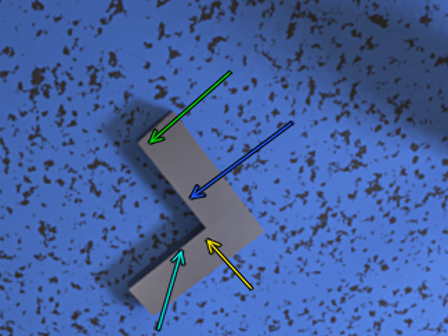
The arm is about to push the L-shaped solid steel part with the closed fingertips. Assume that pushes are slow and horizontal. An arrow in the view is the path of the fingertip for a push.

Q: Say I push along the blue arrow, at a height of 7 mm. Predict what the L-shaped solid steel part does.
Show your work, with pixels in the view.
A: The push goes from [291, 123] to [191, 197].
In the view, it goes mostly left.
The center of mass is at [191, 221].
The push's line passes above the center of mass.
Pushing left, above the center of mass, turns it counterclockwise.
Answer: It slides, and turns counterclockwise by about 25° (seen from above).
